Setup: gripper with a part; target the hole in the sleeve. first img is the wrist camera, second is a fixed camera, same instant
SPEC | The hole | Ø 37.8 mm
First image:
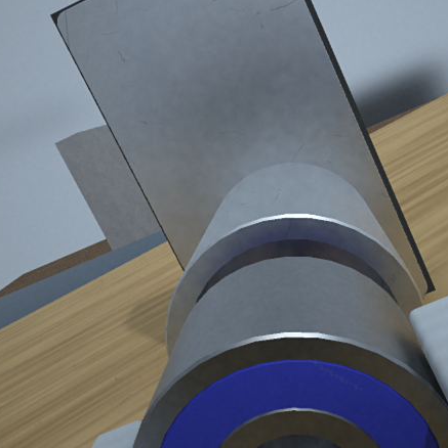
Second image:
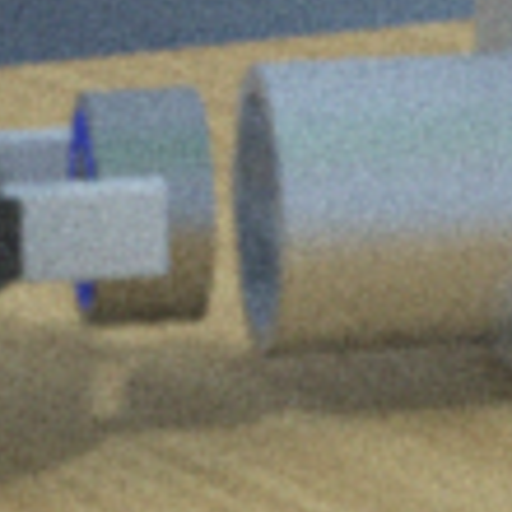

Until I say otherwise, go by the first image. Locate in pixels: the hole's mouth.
[296, 341]
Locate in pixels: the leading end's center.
[296, 371]
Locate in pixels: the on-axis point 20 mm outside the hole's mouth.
[299, 441]
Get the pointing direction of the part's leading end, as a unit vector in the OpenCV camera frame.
[0.02, -0.15, 0.99]
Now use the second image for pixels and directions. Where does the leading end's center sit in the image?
[196, 203]
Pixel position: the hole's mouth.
[255, 209]
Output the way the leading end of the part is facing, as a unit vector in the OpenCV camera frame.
[0.97, 0.00, 0.26]
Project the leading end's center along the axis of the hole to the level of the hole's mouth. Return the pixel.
[256, 200]
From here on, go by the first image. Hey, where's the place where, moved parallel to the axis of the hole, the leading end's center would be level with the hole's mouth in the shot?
[295, 332]
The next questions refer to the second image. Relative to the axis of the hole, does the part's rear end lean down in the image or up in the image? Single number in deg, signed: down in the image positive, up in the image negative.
0
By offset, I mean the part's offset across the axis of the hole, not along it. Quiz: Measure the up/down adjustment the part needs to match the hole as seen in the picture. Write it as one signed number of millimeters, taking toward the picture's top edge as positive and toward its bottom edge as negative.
-1 mm
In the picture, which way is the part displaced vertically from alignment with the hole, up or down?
Up
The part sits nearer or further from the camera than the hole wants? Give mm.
Nearer, 1 mm.
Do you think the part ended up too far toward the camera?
Yes
